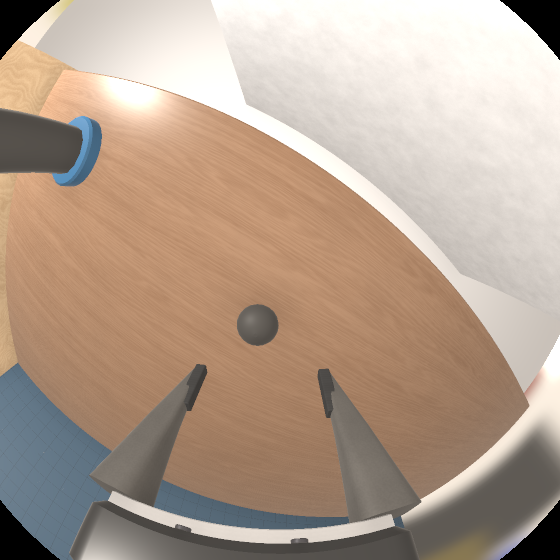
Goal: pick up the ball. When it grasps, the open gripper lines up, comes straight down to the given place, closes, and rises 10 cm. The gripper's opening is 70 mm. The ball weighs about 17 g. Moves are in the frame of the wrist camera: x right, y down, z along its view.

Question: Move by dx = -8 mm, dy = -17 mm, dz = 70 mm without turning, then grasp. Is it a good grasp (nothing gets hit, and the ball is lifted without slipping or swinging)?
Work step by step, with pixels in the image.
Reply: Open fingertips: (221, 323) and (297, 325)
Their height above the table: 19 mm
Way in: clear.
The fingers overlap it by 19 mm from their tips.
Width at the pads: 37 mm
Once gripped, the pads press on it head-on.
Weight: about 17 g
Center of mass: (257, 324), 1 mm horizontally from the middle of where it's gripped
The pads can hold that.
Answer: Yes
